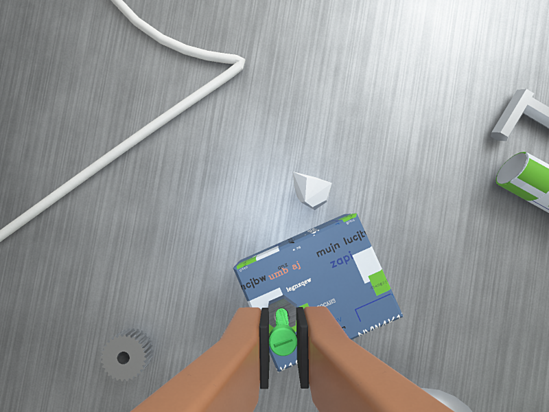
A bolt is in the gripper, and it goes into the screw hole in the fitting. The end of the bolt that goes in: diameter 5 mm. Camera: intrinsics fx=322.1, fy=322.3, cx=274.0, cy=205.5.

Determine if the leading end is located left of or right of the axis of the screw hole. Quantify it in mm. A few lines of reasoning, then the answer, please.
Leading end at (281, 314), screw hole at (281, 315)
Gap along the axis ≈ 11.0 mm
Pushed straight in, it lands at (281, 306)
Its miss has a component of 0.3 px left
Scale that way ≈ 2.2 px/mm
Offset = 0.3 / 2.2 = 0.1 mm
Answer: 0.1 mm left

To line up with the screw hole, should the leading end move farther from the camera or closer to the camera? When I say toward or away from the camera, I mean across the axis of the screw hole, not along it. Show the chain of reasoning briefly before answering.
Leading end at (281, 314), screw hole at (281, 315)
Gap along the axis ≈ 11.0 mm
Pushed straight in, it lands at (281, 306)
Its miss has a component of 8.4 px closer to the camera
Scale that way ≈ 2.22 px/mm
Offset = 8.4 / 2.22 = 3.8 mm
Answer: Farther

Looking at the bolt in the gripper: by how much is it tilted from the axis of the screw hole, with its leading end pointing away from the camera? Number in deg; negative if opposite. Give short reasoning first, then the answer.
If it were straight, the bolt would be seen about 16° from end-on
It's seen about 19° from end-on
Its back end leans 19 - 16 = 3° farther from the camera, so its leading end points closer to the camera
Answer: -3
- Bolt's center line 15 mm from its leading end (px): (282, 327)
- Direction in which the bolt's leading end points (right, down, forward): [0.00, 0.00, 1.00]
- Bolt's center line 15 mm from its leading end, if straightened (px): (282, 325)
